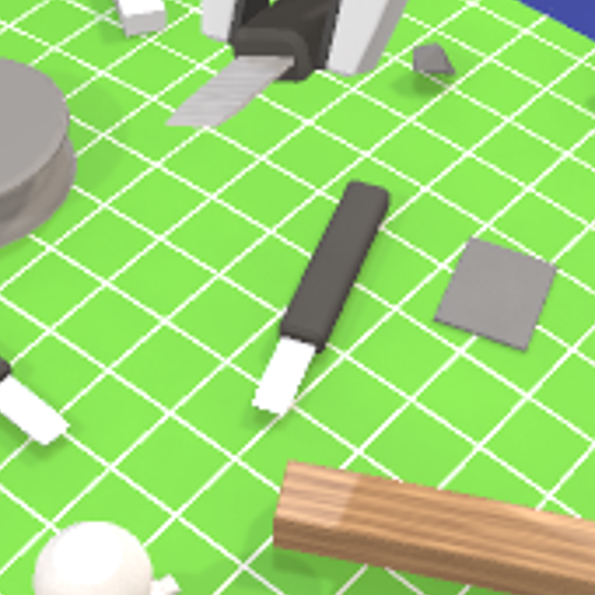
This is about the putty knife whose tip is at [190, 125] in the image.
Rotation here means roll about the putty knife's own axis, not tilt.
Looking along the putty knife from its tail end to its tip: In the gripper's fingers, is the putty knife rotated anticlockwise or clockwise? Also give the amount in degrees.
clockwise, 14°

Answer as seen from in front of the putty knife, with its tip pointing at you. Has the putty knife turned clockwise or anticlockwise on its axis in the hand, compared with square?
anticlockwise

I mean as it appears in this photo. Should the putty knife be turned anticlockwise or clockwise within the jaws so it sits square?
clockwise
